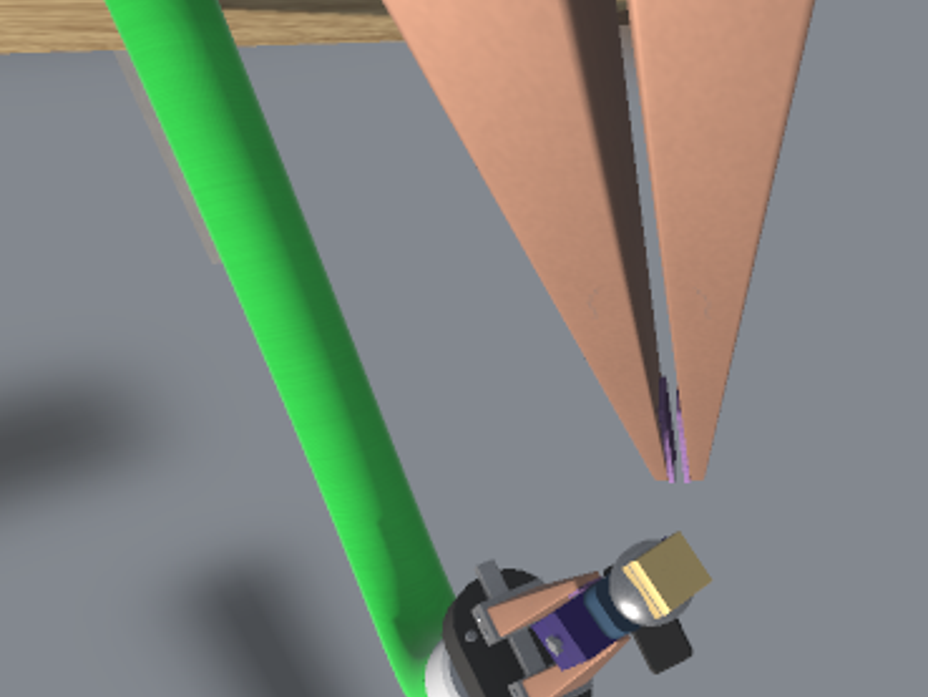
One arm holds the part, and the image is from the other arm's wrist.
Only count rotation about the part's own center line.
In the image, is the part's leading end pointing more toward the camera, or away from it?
toward

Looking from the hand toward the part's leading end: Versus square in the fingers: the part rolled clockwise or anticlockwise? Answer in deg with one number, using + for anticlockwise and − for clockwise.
-9

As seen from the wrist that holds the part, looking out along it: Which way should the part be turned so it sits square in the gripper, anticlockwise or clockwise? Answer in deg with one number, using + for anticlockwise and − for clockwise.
9
